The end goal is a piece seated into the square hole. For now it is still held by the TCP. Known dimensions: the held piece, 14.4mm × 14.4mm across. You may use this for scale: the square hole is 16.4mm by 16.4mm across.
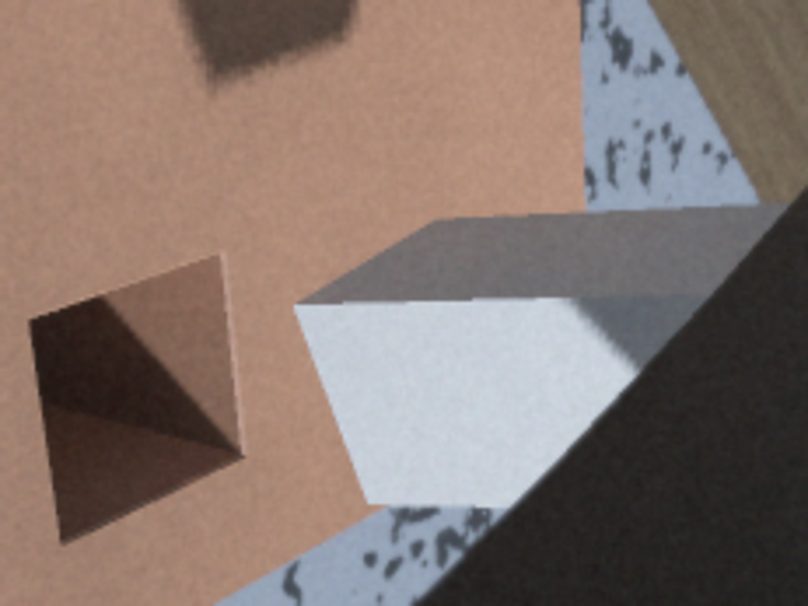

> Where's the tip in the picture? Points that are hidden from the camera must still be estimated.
(403, 358)

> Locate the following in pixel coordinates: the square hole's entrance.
(146, 392)

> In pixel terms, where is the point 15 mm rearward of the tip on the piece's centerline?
(590, 355)

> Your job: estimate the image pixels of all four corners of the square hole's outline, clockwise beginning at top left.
(31, 320), (223, 253), (244, 454), (63, 542)

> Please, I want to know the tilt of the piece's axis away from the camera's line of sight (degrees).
48 deg

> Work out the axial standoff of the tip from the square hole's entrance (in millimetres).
22 mm

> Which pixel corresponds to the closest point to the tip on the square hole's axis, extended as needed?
(399, 456)

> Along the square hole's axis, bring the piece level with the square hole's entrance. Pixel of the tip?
(146, 298)

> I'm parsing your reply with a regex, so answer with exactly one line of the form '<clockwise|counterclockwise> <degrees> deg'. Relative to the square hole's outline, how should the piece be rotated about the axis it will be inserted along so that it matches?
clockwise 7 deg

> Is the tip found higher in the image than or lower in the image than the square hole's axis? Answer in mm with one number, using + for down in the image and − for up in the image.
-6

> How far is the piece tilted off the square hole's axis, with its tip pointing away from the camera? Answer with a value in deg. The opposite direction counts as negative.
5

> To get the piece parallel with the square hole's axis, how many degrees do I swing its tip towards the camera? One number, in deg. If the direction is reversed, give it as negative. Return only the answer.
5

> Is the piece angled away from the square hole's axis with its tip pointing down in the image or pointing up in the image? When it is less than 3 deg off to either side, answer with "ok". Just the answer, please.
Down

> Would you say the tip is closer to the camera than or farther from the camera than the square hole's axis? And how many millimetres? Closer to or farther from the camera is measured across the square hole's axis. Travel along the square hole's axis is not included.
Closer, 2 mm

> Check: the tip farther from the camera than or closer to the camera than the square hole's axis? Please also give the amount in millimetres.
Closer, 2 mm
